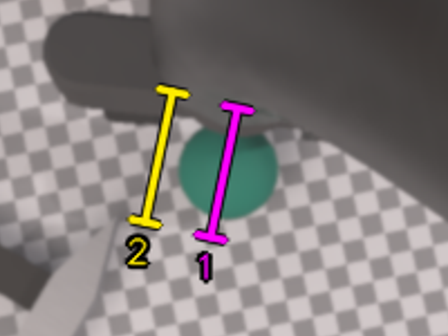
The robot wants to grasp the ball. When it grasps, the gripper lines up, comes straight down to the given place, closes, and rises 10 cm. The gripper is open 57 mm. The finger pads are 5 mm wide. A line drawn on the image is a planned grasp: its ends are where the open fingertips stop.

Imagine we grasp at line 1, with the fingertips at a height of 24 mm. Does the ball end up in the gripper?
Yes
